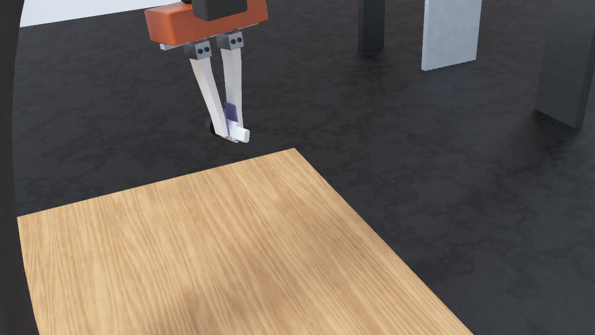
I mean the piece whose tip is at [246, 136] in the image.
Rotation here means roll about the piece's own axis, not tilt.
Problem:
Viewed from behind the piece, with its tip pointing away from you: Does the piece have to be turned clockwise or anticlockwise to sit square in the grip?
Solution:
Clockwise
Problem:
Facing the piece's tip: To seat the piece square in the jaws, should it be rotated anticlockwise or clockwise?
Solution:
Anticlockwise
